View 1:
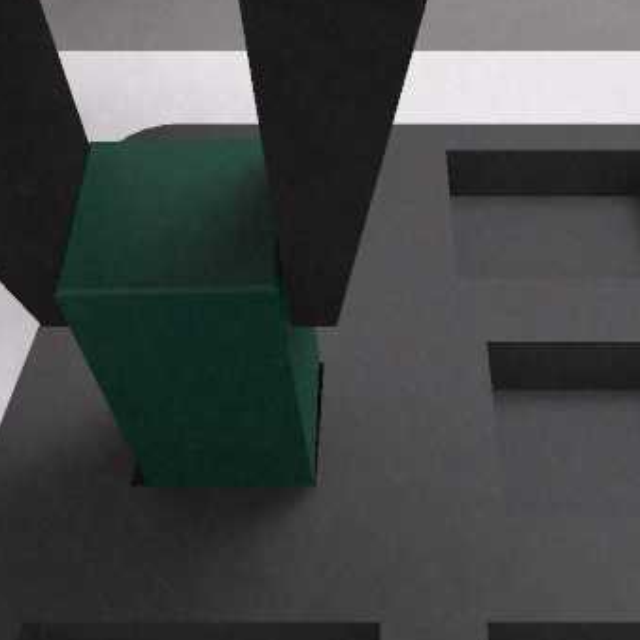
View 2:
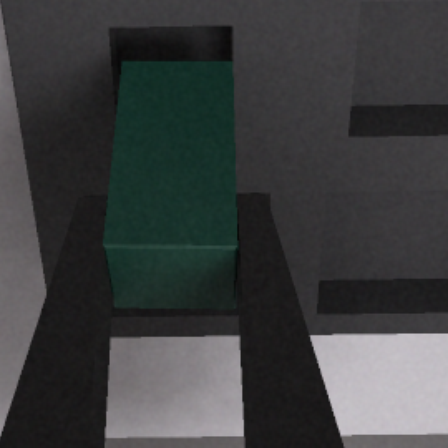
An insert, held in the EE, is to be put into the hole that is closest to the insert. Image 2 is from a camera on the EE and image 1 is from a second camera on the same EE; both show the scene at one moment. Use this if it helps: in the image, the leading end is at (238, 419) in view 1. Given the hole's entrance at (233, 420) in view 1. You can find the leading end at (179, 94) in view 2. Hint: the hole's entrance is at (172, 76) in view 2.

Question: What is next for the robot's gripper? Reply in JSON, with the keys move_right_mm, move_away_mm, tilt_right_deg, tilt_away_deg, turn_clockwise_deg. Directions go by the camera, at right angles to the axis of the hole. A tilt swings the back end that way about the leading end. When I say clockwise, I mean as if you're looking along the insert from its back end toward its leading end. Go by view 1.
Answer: {"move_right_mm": -0.5, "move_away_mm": 2.1, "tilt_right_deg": 4, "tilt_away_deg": 12, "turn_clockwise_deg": 0}

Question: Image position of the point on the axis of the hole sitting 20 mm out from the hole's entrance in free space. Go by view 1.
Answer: (206, 259)

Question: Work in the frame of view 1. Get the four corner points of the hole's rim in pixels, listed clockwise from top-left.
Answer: (160, 362), (324, 362), (315, 486), (129, 486)

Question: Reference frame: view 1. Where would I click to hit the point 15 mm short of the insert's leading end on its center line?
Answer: (211, 326)

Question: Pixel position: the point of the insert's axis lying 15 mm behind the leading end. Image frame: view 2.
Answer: (176, 182)

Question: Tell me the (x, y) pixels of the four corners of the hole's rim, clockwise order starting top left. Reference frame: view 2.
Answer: (108, 27), (232, 25), (232, 121), (116, 123)

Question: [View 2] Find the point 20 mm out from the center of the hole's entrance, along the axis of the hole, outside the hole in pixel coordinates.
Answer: (170, 172)

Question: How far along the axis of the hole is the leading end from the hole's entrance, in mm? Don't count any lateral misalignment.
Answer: 2.0 mm

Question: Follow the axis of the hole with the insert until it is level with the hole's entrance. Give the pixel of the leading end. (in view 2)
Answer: (179, 86)

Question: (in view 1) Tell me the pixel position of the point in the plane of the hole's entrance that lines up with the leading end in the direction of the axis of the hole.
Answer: (240, 433)
